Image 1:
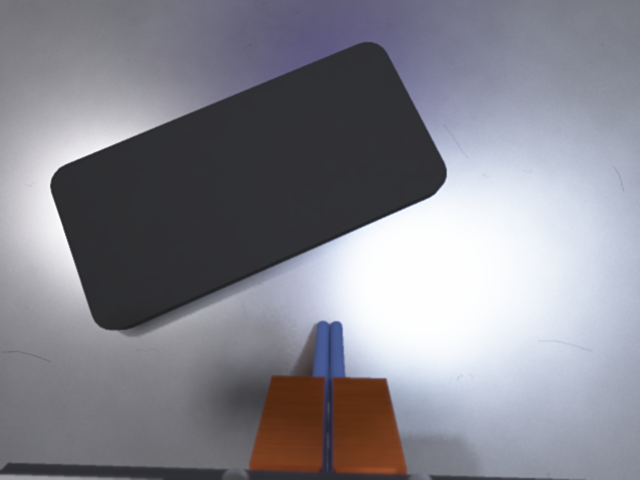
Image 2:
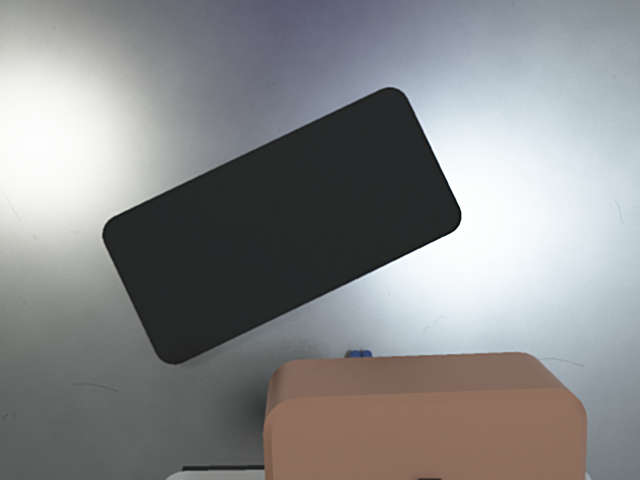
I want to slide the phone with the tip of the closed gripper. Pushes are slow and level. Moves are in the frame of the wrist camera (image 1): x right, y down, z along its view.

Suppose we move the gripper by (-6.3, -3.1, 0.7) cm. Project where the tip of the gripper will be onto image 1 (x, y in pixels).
(167, 257)

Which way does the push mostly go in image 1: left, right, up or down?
left

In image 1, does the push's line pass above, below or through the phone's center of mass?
Below it

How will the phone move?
It slides, and turns clockwise by about 20° (seen from above).
